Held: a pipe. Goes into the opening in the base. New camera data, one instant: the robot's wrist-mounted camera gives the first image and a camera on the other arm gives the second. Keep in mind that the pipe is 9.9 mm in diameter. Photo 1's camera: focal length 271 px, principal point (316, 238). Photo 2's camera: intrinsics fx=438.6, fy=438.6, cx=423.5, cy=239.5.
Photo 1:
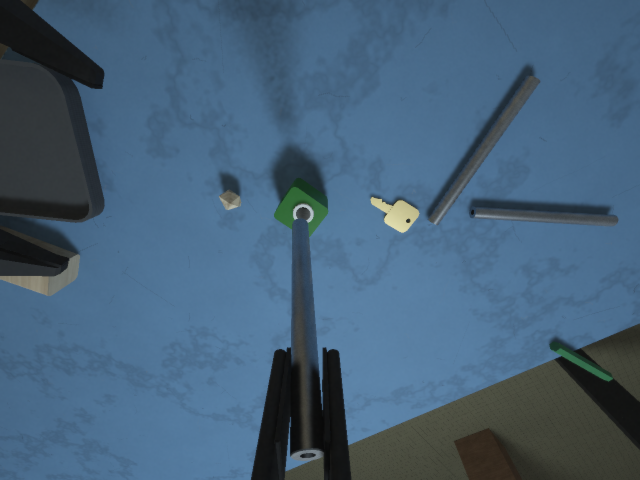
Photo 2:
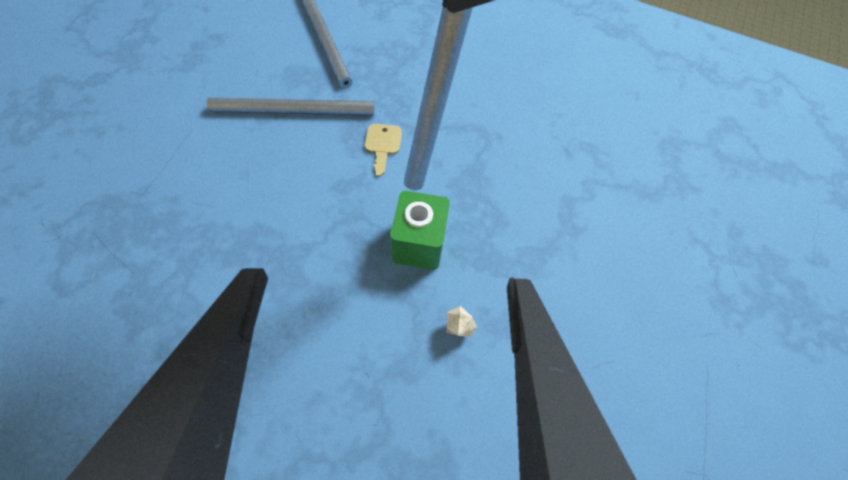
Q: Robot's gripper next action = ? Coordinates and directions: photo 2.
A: Swing the pipe's tail end 9° left and 11° toward the camera, pivoting on its tip. Shift the pipe 3.4 mm right and 1.3 mm away from the camera. Then slide it straight in.

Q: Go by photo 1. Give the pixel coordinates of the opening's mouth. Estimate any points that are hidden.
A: (303, 214)

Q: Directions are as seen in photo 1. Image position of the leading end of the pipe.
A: (300, 225)

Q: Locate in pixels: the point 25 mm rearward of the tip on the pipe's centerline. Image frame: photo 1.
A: (301, 251)

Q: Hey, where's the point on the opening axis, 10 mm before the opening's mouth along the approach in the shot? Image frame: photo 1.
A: (302, 218)

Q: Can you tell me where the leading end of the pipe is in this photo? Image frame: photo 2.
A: (413, 182)

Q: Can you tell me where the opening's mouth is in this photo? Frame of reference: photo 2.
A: (418, 213)

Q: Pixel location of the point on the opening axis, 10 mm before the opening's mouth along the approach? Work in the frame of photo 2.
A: (419, 203)

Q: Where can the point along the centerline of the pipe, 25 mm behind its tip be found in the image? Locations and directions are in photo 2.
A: (423, 142)

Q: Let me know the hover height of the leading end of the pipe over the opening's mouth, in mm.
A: 30.6

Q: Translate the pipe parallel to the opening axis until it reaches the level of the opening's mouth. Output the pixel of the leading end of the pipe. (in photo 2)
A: (412, 215)

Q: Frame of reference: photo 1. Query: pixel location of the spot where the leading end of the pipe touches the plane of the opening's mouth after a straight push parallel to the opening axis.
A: (303, 209)
